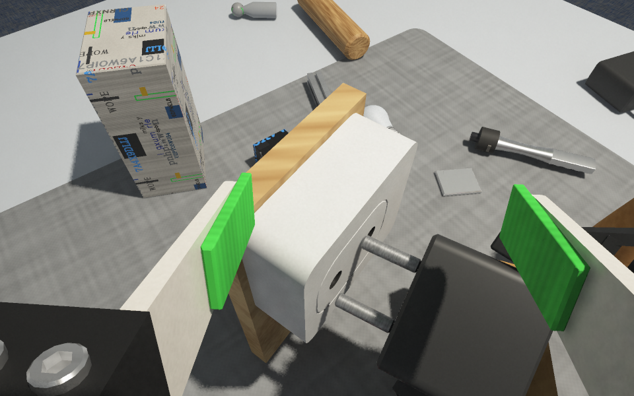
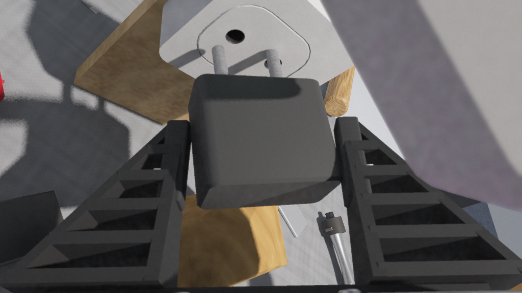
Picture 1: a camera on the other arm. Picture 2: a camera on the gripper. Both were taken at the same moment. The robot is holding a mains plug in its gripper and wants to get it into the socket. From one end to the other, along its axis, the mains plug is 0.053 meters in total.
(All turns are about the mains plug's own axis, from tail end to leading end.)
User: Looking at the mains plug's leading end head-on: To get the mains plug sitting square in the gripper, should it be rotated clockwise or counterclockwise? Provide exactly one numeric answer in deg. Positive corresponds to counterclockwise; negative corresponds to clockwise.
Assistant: -17
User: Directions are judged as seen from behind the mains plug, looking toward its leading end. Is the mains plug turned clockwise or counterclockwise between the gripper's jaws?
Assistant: Clockwise
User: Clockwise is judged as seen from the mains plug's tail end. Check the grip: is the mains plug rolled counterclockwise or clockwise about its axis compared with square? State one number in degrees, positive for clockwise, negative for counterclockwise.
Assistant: 17
